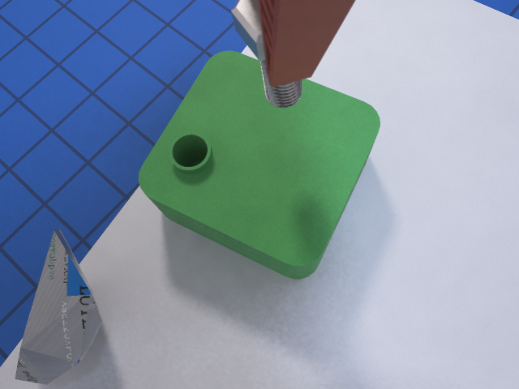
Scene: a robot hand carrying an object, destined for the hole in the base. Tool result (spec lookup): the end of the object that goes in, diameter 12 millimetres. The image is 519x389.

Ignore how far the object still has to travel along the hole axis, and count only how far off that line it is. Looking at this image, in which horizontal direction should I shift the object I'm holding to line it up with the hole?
To the left.

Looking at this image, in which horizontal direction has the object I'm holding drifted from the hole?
To the right.
